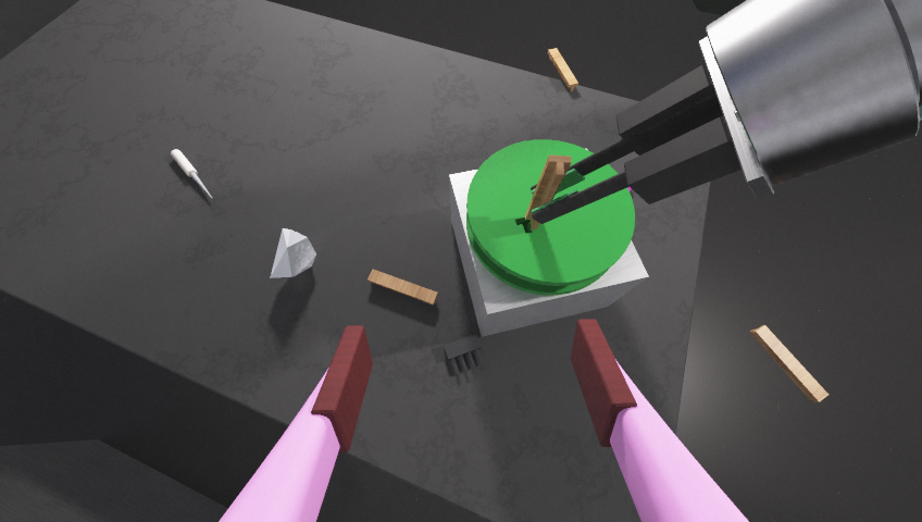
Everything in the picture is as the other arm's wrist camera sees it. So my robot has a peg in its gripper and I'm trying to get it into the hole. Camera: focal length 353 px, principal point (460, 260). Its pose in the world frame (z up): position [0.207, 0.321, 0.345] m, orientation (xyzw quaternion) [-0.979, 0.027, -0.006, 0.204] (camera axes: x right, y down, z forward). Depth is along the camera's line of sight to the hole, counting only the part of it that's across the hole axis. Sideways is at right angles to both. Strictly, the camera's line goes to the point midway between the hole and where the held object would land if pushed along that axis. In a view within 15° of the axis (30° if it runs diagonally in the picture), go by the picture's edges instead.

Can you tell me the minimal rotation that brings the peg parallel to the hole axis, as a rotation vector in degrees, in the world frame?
[-3, -1, 0]

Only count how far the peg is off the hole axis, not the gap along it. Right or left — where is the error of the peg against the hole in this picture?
Right

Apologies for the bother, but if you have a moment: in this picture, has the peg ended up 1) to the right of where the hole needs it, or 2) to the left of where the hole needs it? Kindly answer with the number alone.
1

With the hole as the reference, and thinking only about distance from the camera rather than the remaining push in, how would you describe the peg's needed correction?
Closer to the camera

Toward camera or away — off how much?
3.0 mm away from the camera.

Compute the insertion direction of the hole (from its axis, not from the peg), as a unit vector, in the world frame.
[0.00, 0.00, -1.00]

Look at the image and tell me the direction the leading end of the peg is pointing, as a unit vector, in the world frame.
[-0.01, 0.06, -1.00]

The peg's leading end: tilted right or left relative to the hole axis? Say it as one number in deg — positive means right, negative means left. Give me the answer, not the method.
-2

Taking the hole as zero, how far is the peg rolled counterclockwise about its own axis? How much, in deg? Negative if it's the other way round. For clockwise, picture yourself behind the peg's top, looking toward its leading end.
-17

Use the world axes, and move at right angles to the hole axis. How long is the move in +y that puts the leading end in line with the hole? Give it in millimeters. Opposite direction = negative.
-0.8

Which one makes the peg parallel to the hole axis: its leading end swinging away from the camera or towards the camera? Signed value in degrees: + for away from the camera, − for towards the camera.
-3

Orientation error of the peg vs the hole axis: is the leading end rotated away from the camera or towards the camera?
Away

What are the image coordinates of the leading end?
(533, 222)

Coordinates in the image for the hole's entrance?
(526, 225)

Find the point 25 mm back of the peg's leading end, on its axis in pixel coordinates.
(541, 205)

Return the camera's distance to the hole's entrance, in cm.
27.2 cm

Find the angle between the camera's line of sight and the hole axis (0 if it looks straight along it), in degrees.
31

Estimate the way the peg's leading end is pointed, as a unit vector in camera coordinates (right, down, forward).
[-0.01, 0.35, 0.94]

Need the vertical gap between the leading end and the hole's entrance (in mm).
2.4

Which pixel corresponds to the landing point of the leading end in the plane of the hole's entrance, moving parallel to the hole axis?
(533, 224)
